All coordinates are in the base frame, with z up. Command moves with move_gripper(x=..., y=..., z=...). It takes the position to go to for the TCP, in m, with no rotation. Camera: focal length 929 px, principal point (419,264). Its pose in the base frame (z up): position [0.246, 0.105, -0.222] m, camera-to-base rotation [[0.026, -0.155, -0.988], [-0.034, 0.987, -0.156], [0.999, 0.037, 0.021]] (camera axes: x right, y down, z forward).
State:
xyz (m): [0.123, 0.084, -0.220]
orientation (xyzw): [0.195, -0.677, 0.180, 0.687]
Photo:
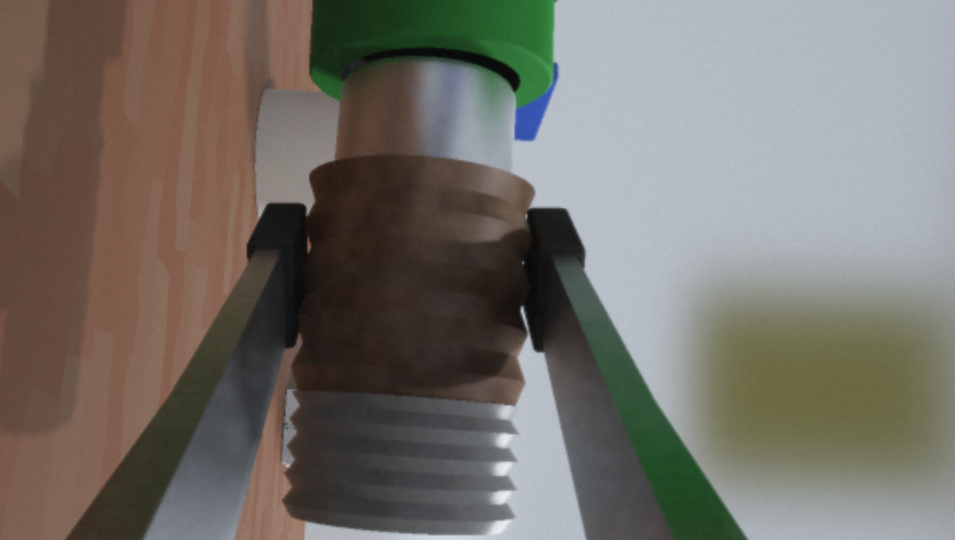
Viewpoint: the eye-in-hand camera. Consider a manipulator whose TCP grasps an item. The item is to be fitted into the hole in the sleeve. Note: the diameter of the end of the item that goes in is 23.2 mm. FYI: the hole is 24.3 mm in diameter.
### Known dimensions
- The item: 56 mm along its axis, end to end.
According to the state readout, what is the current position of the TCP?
[0.123, 0.084, -0.220]
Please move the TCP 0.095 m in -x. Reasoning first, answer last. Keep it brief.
Now at [0.123, 0.084, -0.220]
Move by [-0.095, 0.000, 0.000]
x: 0.123 - 0.095 = 0.028
y: 0.084 + 0.000 = 0.084
z: -0.220 + 0.000 = -0.220
Answer: move_gripper(x=0.028, y=0.084, z=-0.220)
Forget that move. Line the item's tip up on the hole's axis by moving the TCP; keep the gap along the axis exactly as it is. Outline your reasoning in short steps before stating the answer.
Now at [0.123, 0.084, -0.220]
Move by [-0.003, 0.000, 0.000]
x: 0.123 - 0.003 = 0.120
y: 0.084 + 0.000 = 0.084
z: -0.220 + 0.000 = -0.220
Answer: move_gripper(x=0.120, y=0.084, z=-0.220)
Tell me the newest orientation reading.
[0.195, -0.677, 0.180, 0.687]
